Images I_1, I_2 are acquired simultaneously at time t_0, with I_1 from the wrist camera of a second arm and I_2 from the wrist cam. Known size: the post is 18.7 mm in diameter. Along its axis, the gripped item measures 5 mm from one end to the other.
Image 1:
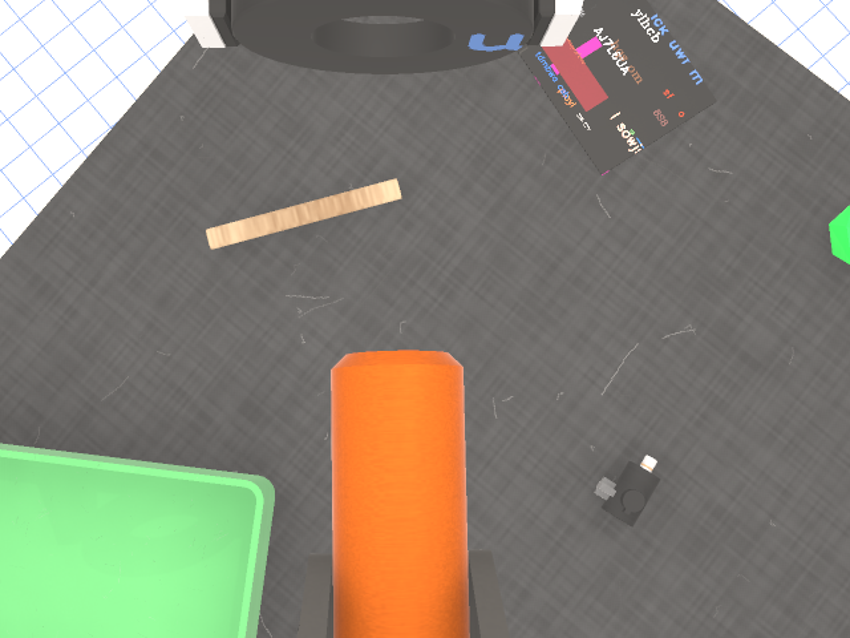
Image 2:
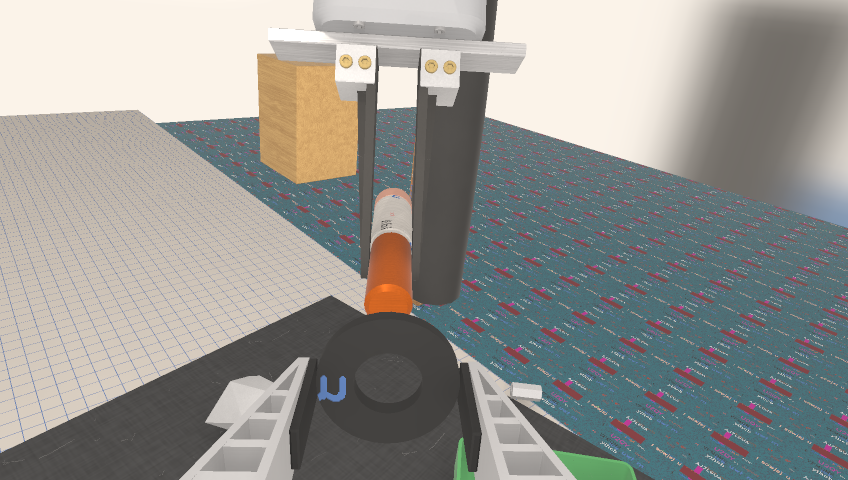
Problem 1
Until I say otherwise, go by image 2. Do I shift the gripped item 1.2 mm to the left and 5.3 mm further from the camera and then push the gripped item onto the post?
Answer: Not yet. Swing the gripped item's rear end 7° further from the camera, pivoting on its leading end. Then make that move, and push it straight on.
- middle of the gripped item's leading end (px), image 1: (383, 38)
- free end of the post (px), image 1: (397, 354)
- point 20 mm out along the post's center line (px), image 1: (394, 215)
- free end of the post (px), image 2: (388, 307)
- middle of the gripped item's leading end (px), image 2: (388, 374)
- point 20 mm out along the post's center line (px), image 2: (386, 339)
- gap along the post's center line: 44.1 mm
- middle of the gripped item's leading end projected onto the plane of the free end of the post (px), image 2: (391, 296)
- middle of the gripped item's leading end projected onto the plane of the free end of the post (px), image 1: (388, 351)
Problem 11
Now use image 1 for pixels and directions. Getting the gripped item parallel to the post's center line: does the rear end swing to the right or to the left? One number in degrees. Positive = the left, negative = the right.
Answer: 0
